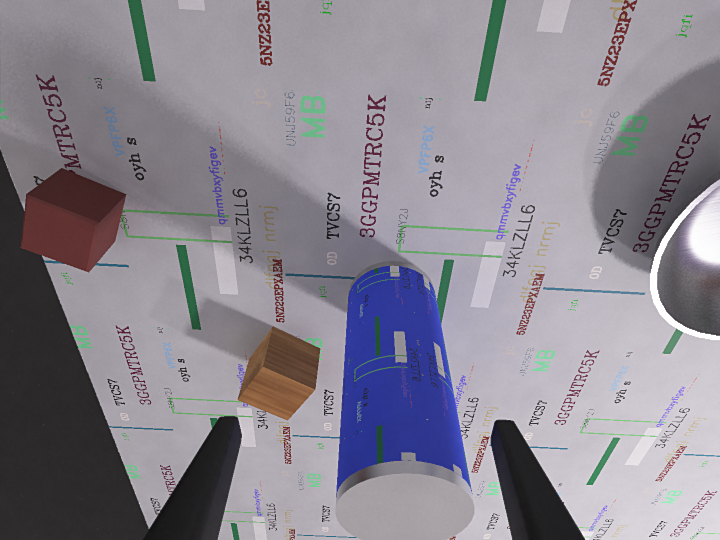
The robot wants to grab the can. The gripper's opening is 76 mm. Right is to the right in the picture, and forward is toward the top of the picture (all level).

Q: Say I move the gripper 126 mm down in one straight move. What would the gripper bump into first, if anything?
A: Nothing

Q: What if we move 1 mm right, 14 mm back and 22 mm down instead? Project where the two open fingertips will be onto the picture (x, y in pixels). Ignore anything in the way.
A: [261, 399] and [474, 402]
